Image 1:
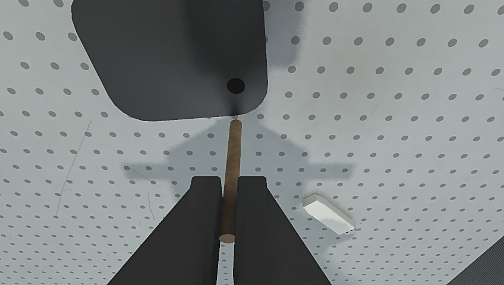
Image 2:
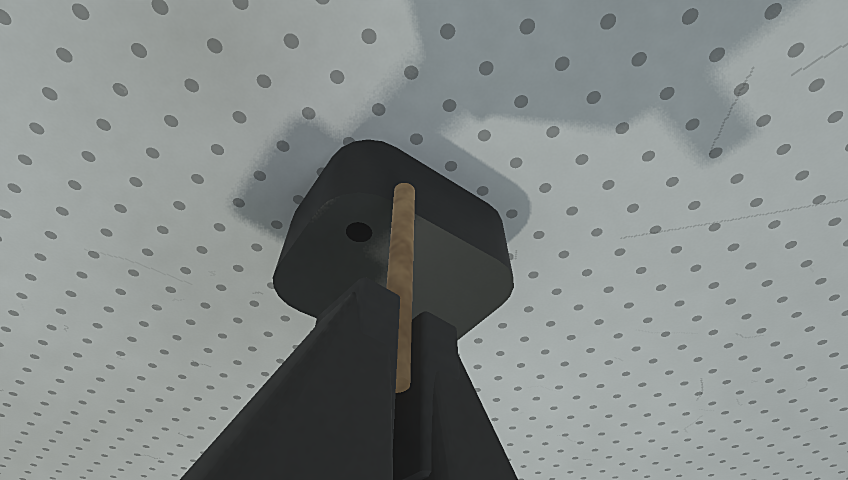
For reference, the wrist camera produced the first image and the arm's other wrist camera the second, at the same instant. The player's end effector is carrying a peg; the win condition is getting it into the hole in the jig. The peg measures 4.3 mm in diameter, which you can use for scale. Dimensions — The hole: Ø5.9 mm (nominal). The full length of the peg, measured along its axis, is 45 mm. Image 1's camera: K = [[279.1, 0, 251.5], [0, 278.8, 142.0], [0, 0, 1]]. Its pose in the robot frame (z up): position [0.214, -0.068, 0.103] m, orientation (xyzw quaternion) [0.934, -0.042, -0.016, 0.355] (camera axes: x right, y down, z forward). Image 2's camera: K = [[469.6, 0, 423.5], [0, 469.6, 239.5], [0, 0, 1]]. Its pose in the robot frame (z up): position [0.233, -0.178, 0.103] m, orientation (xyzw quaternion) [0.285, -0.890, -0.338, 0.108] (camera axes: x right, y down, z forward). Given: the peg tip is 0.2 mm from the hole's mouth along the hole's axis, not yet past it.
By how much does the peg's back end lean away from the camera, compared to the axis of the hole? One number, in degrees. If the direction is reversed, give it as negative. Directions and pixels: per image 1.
0
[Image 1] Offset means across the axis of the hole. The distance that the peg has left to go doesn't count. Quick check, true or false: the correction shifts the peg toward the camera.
True
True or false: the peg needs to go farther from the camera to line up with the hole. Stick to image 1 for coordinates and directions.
False
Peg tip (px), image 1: (236, 124)
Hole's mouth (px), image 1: (235, 86)
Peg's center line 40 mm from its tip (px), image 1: (229, 221)
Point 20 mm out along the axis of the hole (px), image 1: (232, 124)
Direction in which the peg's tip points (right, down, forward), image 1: [0.00, -0.66, 0.75]
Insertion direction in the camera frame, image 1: [0.00, -0.66, 0.75]
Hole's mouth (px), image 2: (359, 232)
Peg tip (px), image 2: (404, 191)
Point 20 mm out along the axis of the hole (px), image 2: (348, 300)
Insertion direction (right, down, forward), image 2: [0.00, -0.66, 0.75]
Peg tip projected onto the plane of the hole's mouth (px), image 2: (404, 190)
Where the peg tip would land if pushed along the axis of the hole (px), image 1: (236, 123)
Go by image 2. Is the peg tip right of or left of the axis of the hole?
Right
